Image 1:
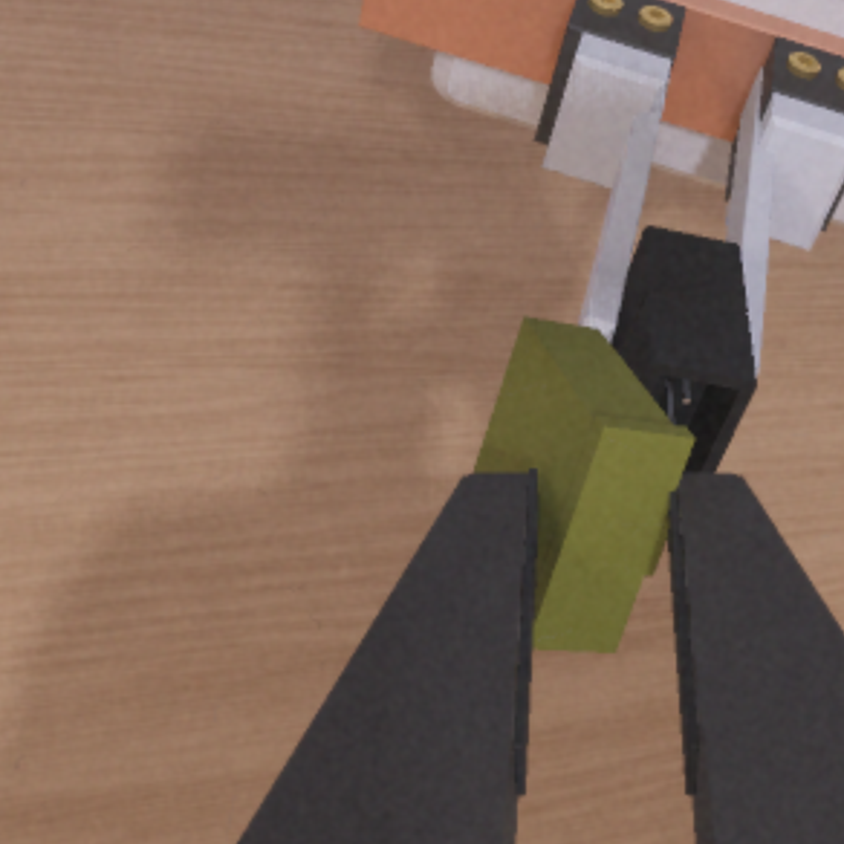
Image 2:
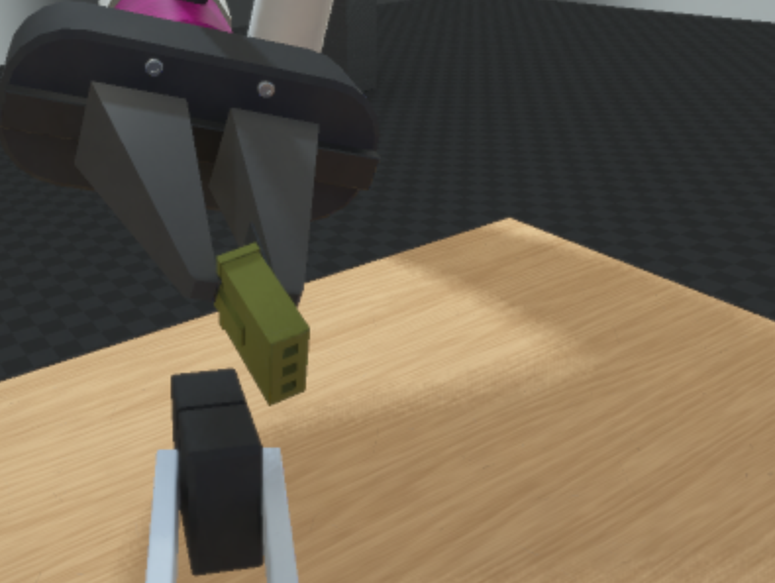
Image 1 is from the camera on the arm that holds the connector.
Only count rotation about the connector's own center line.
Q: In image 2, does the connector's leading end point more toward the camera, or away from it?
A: Toward

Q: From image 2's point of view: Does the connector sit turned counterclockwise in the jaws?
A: Yes

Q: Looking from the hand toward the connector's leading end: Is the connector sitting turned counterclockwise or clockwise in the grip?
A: Clockwise
